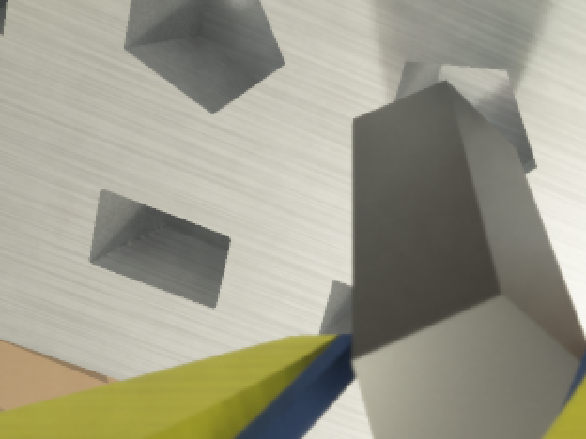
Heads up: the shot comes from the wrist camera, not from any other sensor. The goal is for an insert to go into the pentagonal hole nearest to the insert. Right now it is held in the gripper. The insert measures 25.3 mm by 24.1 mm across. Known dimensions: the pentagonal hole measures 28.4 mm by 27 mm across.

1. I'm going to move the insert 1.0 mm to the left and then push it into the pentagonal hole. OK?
Not yet. Swing the insert's tail end 19 deg to the left and 10 deg toward the top of the picture, pivoting on its tip. Turn it 24 deg clockwise, as seen from its tail end. Then make that move, and push it straight in.
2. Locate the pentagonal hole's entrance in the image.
[458, 134]
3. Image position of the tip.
[433, 158]
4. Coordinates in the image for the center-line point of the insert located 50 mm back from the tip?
[460, 309]
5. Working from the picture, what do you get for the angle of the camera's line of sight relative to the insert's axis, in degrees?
21 deg
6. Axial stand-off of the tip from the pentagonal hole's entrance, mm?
17.8 mm
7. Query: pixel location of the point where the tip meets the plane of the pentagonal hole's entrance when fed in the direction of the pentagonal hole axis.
[463, 137]
